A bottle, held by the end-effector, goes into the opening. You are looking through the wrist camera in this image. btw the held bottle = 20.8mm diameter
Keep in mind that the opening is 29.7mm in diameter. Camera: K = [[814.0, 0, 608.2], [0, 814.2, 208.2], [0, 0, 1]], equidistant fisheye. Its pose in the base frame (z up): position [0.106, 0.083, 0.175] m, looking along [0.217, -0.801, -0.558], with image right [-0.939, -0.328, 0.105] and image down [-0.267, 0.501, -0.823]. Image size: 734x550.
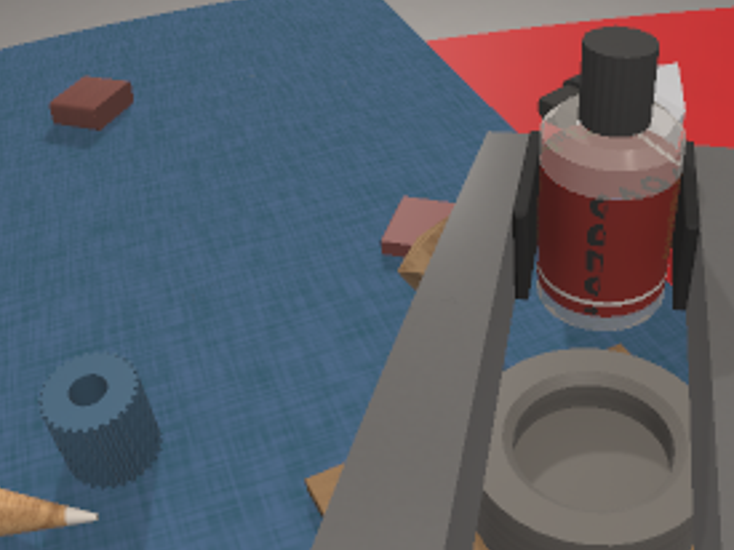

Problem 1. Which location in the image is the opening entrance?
(595, 437)

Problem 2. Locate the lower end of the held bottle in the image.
(599, 295)

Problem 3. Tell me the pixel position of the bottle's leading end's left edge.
(549, 289)

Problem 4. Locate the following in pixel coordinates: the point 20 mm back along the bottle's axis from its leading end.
(608, 197)

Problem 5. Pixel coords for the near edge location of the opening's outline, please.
(586, 502)

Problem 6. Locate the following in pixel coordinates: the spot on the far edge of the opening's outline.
(603, 379)

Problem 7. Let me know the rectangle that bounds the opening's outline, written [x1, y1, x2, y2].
[513, 378, 676, 503]

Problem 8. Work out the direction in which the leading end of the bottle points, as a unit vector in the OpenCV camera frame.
[-0.07, 0.80, 0.59]

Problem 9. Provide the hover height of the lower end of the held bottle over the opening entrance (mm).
27 mm

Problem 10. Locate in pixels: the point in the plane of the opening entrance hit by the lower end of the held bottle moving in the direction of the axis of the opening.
(585, 403)

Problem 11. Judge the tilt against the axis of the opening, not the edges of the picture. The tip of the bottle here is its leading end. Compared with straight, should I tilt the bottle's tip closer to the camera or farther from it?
Closer to the camera.

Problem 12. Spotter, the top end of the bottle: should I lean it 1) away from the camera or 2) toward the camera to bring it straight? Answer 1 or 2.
1

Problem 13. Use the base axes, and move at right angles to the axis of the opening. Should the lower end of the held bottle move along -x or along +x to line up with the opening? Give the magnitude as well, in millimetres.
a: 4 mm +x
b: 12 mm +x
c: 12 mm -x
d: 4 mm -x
d

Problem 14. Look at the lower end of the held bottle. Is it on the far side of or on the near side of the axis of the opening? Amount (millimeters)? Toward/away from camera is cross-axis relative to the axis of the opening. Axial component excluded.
far side, 8 mm

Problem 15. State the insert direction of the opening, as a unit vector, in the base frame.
[0.00, 0.00, -1.00]

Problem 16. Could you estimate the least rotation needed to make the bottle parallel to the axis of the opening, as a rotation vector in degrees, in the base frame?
[3, -1, 0]

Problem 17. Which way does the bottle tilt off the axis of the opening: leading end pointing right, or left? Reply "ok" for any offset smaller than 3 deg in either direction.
ok

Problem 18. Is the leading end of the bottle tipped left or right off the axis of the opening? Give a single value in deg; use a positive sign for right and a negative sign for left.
+1.9

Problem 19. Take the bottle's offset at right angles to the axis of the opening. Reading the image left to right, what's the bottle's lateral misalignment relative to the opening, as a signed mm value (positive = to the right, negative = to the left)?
-3 mm

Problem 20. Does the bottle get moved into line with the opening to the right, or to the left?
right
